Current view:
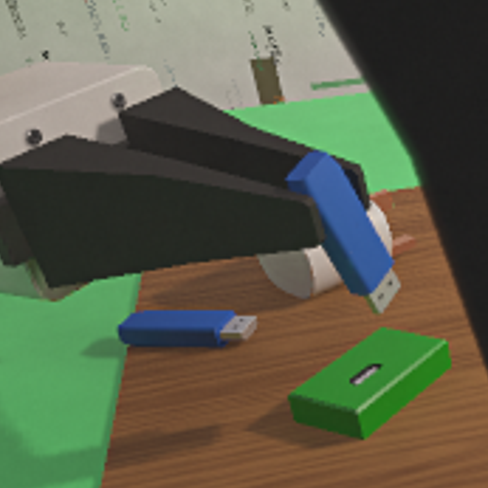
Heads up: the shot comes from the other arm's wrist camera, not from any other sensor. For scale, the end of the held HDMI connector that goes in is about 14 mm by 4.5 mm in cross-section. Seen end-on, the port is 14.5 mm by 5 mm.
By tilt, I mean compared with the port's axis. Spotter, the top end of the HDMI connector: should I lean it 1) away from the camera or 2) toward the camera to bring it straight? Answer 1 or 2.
1
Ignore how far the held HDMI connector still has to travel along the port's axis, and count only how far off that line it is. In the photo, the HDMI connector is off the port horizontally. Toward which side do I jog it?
The left side
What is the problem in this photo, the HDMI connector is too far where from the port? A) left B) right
B
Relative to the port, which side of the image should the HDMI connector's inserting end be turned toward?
Left
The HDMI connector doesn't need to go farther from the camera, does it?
Yes, it does.
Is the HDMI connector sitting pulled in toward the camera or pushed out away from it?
Pulled in toward the camera, 5.5 mm.
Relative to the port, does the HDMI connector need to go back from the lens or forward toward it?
Back from the lens, 5.5 mm.
